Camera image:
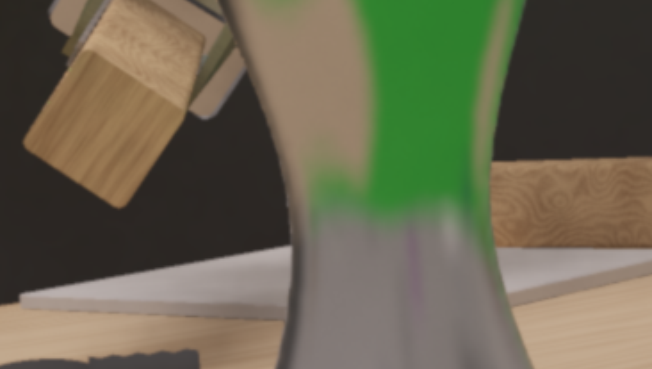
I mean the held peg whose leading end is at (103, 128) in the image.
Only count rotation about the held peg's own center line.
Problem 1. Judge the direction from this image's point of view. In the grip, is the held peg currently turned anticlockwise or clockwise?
clockwise
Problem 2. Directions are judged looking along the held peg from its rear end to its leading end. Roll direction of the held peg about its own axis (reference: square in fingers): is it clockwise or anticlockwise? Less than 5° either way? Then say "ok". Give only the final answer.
ok
